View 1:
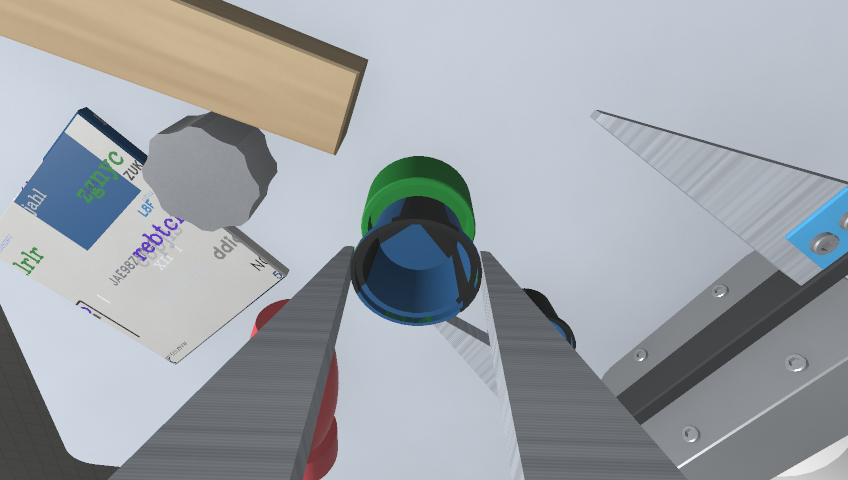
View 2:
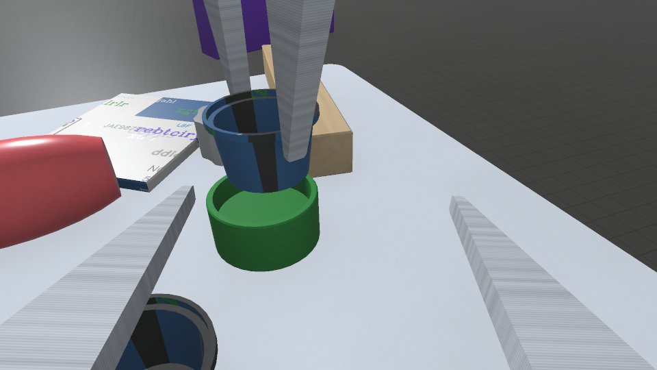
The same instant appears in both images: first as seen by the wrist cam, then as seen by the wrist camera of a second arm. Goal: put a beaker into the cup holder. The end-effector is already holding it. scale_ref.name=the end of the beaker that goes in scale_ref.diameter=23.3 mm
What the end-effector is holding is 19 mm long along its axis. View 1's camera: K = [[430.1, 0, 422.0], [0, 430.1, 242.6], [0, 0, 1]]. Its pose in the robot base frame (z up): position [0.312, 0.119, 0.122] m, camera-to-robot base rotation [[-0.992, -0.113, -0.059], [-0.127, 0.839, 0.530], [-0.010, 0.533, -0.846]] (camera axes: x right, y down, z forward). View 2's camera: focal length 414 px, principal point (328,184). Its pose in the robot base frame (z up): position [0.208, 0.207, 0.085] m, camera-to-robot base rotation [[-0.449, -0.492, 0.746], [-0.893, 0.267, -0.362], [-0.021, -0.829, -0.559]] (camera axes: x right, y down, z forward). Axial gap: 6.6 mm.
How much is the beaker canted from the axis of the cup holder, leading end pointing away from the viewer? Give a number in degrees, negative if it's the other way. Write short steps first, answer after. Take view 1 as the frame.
Leading end at (418,235)
10 mm back along its center line: (417,255)
If it were straight, that would be at (417,256)
The difference has a component of 0.2 px toward the viewer
At about 3.34 px/mm, that's 0.2 / 3.34 = 0.1 mm
Its back end leans asin(0.1 / 10) = 1° that way, so its leading end points away from the viewer
=> 1

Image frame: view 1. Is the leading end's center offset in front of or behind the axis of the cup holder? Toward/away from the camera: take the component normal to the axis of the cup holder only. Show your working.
View 1: leading end at (418,235), cup holder at (418,231)
View 2: leading end at (268,170), cup holder at (262,191)
Let g be the gap along the axis, d the offset away from view 1's camera, and s the offset to the right in view 1
s ≈ 0.1 mm
In view 1 it looks 1.1 mm out along the axis: 0.51 g + 0.86 d = 1.1
In view 2 it looks 5.9 mm out along the axis: 0.83 g - 0.19 d - 0.53 s = 5.9
Solving: g = 6.6 mm, d = -2.6 mm
=> In front
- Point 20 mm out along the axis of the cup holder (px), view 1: (416,272)
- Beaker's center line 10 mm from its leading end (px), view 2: (264,138)
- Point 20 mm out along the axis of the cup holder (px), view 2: (254,130)
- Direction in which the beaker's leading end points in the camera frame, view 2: [0.02, 0.84, 0.55]
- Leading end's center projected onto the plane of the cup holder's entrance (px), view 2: (270,189)
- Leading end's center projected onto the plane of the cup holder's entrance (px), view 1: (418,223)
